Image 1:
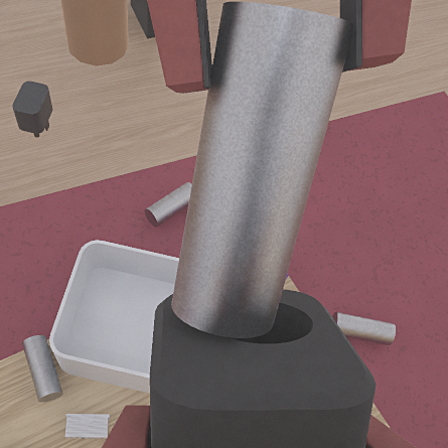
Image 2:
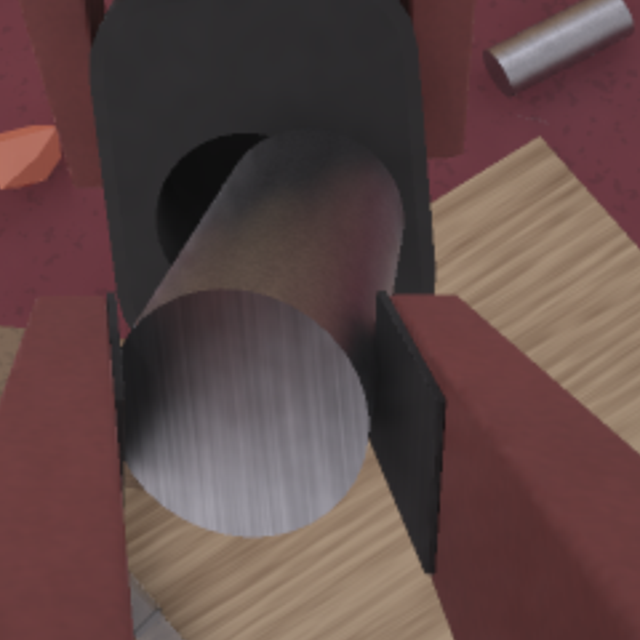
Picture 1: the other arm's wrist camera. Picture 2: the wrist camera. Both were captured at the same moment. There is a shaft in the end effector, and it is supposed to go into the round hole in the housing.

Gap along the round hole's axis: 1.8 mm

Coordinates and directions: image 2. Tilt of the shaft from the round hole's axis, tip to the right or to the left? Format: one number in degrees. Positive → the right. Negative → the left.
+9

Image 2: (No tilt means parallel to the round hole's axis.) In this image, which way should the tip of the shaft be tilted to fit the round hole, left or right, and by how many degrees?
Left, 9 degrees
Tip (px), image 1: [222, 311]
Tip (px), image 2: [311, 215]
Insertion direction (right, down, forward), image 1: [0.00, 0.92, 0.38]
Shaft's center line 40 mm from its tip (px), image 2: [245, 386]
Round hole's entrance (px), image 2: [246, 220]

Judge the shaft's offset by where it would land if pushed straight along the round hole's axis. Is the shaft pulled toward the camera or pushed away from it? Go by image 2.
pulled

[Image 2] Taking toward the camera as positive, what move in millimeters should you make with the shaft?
-0.7 mm
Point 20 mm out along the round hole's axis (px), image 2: [247, 300]

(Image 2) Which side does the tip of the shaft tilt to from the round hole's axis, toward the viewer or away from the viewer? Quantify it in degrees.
Away, 3°

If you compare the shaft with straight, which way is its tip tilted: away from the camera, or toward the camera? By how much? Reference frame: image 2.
Away from the camera, 3 degrees
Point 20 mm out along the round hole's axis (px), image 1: [266, 203]
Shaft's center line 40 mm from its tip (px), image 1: [279, 52]
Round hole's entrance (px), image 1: [259, 319]
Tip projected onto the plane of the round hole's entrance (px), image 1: [222, 321]
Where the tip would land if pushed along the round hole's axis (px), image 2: [310, 209]
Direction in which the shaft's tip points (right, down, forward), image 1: [-0.16, 0.89, 0.42]
